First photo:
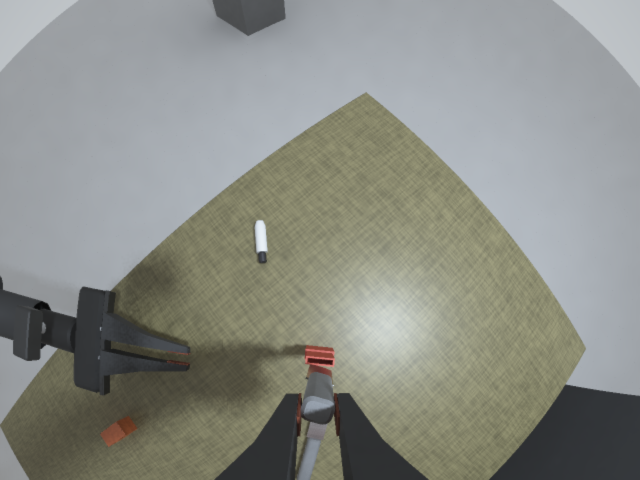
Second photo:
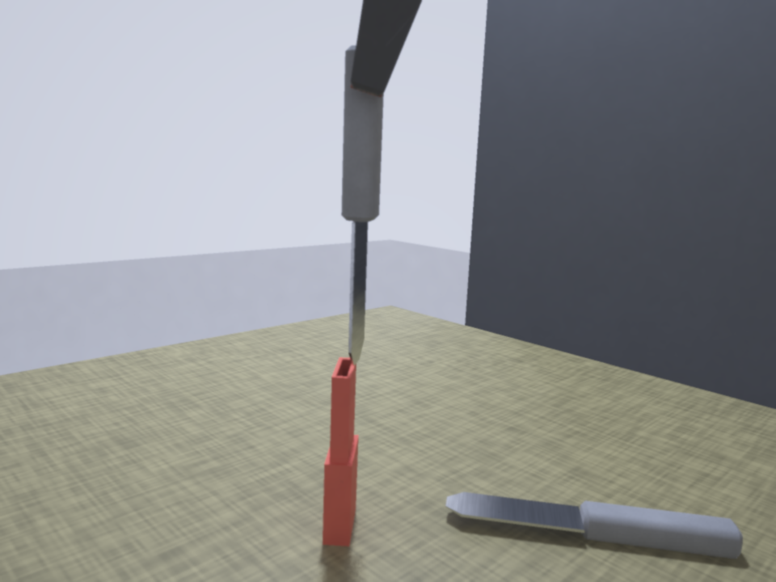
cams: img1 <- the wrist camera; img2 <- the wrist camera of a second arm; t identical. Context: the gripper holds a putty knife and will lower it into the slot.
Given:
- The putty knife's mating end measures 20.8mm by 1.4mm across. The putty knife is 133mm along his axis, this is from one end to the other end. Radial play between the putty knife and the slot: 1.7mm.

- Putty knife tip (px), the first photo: [320, 366]
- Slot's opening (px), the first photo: [320, 361]
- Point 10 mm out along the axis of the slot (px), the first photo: [320, 363]
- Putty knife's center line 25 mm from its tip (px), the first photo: [320, 371]
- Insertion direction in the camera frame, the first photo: [-0.02, 0.25, 0.97]
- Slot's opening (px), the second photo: [344, 367]
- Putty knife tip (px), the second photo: [356, 362]
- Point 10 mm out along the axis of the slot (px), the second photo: [345, 345]
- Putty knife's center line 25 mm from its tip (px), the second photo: [357, 308]
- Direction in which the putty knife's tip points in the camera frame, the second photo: [-0.04, 0.97, 0.23]
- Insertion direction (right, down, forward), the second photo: [-0.04, 0.98, 0.20]
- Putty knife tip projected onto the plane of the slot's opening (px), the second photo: [355, 367]
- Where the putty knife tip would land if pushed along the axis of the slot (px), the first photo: [320, 366]
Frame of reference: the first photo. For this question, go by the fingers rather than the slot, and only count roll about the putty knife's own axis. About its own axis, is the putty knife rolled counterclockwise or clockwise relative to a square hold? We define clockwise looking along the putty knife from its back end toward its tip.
Clockwise
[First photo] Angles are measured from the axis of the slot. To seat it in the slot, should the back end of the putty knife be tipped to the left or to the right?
right
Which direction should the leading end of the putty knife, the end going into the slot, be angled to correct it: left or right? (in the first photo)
left
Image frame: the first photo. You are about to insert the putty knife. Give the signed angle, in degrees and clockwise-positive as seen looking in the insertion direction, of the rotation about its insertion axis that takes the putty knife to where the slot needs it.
-11°
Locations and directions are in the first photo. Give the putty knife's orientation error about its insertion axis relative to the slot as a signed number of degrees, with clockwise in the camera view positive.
11°
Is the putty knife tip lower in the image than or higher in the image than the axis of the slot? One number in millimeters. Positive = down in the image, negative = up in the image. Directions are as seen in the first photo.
5.0
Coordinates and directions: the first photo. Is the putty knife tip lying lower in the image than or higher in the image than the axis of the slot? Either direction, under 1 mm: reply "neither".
Lower
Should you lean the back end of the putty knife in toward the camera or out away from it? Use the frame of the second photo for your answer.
away
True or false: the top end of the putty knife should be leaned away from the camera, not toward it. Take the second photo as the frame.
True
